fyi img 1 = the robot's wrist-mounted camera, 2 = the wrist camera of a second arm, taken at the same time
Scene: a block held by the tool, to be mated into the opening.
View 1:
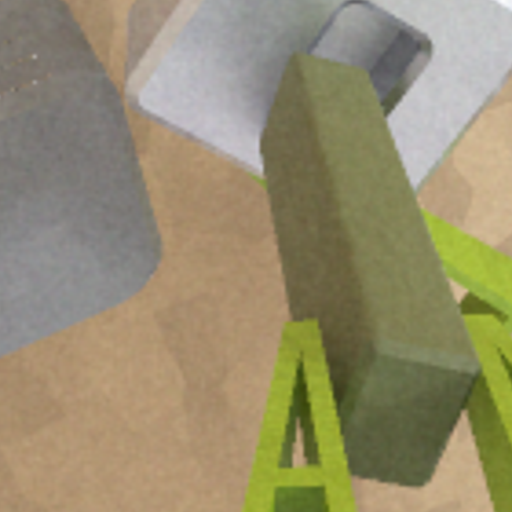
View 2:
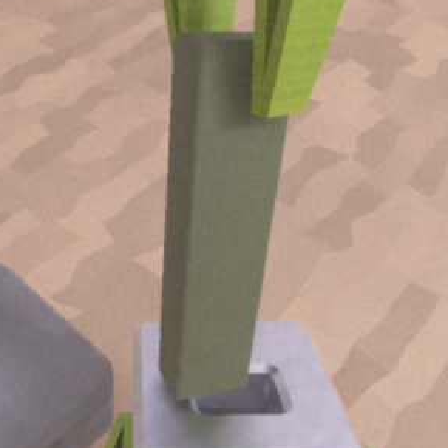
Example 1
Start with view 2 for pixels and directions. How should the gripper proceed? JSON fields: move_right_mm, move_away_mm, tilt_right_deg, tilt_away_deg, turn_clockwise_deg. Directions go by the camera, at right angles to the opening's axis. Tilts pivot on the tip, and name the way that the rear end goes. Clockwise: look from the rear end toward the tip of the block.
{"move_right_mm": 7.3, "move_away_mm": -0.8, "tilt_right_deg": -1, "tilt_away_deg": 0, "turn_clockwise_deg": 15}
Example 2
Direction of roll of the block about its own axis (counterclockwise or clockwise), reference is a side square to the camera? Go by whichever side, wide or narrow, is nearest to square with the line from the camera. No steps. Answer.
Counterclockwise
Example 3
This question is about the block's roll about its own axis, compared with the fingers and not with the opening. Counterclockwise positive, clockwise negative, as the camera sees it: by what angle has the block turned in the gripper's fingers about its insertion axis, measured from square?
-18°
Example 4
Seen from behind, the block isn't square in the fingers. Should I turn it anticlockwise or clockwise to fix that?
anticlockwise
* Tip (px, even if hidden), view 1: (312, 107)
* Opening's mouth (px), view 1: (354, 74)
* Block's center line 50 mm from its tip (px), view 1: (374, 330)
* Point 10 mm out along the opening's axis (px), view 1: (365, 108)
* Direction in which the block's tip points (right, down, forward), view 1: [-0.06, -0.40, 0.91]
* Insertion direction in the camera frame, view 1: [-0.05, -0.42, 0.91]
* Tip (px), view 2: (201, 379)
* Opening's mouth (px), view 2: (237, 387)
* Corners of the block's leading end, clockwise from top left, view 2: (162, 370), (222, 360), (241, 388), (177, 400)
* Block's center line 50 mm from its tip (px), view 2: (225, 133)
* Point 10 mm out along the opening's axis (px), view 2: (242, 347)
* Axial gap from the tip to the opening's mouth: 0.3 mm
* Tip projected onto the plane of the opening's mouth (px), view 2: (201, 380)
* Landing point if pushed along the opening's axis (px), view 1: (311, 106)
